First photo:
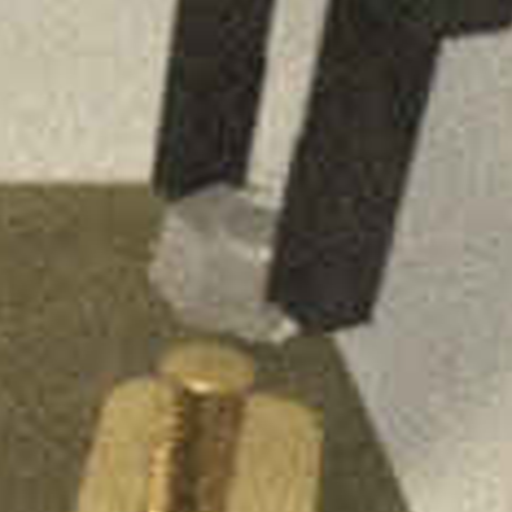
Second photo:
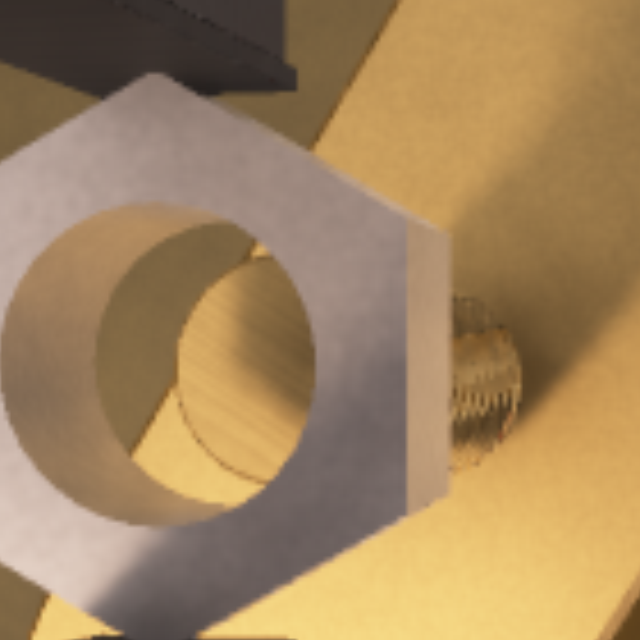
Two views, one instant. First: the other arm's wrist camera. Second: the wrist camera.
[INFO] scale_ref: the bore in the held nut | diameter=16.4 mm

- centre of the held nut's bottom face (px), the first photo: (233, 297)
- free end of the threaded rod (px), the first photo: (208, 364)
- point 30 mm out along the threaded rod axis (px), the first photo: (237, 206)
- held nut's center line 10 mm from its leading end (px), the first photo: (252, 245)
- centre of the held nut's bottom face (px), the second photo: (232, 363)
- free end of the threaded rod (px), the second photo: (280, 369)
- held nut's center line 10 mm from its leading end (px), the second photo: (178, 364)
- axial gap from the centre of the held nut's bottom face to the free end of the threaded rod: 12.9 mm
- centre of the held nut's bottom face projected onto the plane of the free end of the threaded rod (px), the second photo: (314, 371)
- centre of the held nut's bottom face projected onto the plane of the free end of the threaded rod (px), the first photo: (221, 363)
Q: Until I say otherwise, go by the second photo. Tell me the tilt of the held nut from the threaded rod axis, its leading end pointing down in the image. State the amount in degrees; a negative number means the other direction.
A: -2
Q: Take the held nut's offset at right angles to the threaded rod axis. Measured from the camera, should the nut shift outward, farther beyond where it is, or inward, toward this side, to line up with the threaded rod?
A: Outward
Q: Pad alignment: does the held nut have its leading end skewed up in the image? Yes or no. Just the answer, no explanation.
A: yes
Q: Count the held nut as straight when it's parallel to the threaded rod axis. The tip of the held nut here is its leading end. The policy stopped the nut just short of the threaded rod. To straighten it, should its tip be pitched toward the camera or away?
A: Its tip should be pitched toward the camera.
